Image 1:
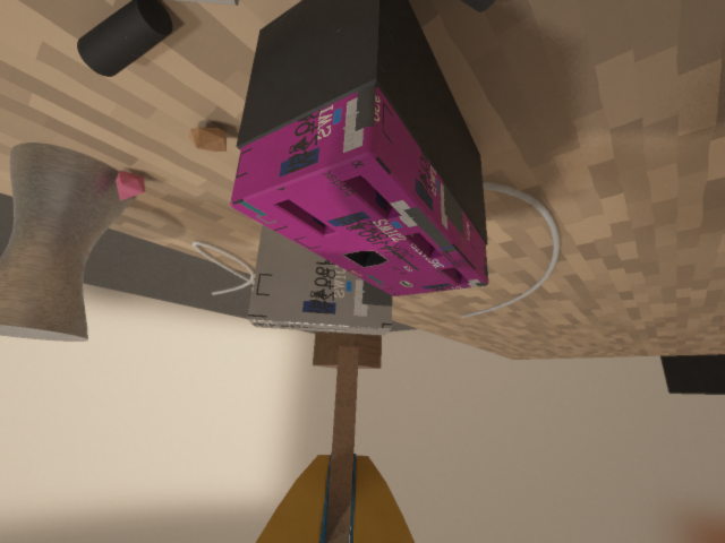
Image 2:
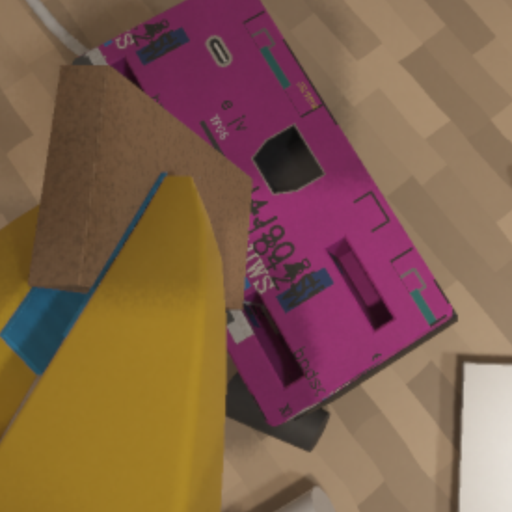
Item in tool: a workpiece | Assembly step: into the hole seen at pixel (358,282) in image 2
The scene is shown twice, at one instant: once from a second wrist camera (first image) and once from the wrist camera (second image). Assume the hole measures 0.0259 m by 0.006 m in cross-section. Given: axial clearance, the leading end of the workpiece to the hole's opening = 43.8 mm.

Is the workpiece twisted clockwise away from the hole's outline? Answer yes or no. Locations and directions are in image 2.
Yes
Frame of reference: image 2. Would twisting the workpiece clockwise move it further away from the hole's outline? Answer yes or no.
Yes
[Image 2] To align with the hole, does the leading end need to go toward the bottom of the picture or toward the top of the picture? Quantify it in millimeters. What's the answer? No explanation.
3 mm down
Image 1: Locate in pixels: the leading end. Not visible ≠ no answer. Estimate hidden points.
[349, 352]
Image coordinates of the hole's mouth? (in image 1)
[308, 220]
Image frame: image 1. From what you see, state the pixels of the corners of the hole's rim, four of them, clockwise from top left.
[274, 205], [288, 200], [337, 233], [324, 236]
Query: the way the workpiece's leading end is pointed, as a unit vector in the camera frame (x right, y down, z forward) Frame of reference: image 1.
[0.05, -0.94, 0.34]
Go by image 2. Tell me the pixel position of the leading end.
[233, 242]
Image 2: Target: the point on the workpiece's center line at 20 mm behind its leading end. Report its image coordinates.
[186, 222]
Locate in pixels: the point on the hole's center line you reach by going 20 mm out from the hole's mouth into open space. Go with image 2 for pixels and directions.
[344, 274]
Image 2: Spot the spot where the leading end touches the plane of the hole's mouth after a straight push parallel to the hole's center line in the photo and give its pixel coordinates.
[295, 270]
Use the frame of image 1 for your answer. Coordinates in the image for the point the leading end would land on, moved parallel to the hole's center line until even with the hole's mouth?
[356, 226]
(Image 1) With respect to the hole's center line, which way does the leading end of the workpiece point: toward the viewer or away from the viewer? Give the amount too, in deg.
0°
